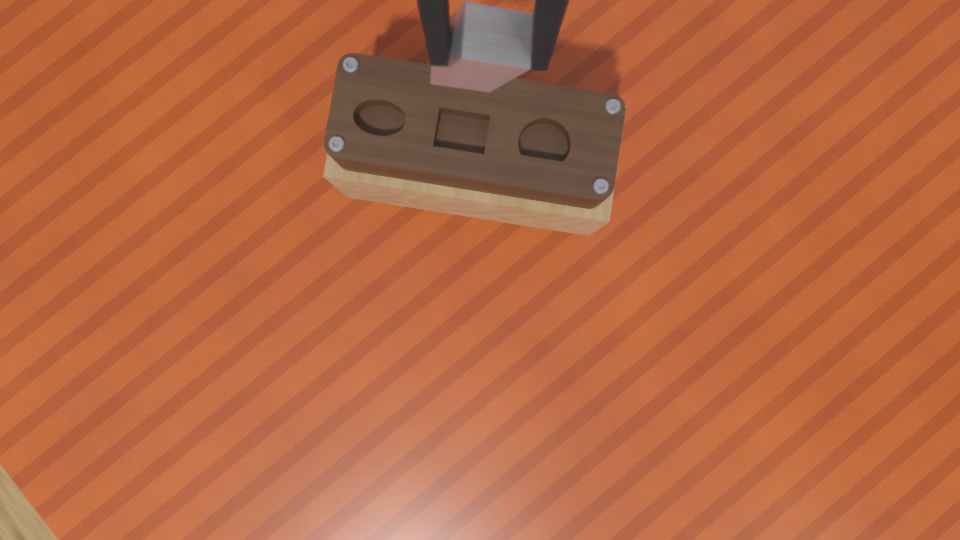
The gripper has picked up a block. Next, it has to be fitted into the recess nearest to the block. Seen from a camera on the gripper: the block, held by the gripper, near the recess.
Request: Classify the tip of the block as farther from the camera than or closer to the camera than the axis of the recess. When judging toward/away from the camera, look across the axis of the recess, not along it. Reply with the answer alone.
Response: farther
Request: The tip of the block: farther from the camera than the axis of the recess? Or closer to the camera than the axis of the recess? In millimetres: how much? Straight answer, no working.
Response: farther, 1.5 mm
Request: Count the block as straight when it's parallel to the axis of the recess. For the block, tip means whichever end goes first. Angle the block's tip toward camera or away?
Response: toward
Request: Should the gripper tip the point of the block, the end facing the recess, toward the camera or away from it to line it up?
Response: Toward the camera
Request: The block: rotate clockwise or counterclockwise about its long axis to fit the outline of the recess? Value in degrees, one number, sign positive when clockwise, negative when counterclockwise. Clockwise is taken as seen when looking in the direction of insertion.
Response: 7
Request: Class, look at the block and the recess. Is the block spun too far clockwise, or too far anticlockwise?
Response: anticlockwise
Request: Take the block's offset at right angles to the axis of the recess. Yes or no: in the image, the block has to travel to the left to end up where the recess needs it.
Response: Yes
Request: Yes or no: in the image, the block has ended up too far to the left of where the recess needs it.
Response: No
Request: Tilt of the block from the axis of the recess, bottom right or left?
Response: left
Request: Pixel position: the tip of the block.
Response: (461, 64)
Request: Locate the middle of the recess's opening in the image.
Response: (461, 130)
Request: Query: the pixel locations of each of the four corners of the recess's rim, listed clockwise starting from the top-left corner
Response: (439, 107), (490, 115), (484, 154), (433, 146)
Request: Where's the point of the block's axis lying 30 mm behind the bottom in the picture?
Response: (495, 37)
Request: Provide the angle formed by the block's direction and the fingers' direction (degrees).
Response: 28 degrees
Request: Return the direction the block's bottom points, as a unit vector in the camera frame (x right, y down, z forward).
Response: [-0.32, -0.08, 0.95]
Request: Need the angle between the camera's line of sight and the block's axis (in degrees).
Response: 21 degrees
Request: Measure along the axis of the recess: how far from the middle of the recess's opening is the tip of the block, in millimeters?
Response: 65.1 mm
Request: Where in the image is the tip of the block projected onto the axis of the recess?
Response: (456, 70)
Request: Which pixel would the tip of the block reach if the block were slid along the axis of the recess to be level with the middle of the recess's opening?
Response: (465, 126)
